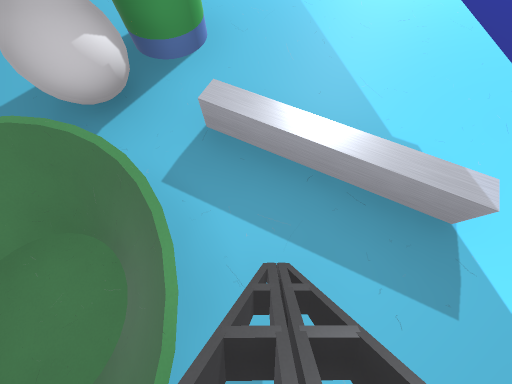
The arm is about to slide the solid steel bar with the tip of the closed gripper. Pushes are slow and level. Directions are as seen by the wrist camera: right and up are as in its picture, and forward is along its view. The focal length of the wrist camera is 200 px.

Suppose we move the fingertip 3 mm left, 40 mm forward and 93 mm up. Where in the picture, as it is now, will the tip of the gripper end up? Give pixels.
(265, 101)

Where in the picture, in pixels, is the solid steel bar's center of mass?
(327, 148)

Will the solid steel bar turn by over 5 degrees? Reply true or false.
true

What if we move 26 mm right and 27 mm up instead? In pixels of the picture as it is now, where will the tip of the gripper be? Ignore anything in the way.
(332, 207)
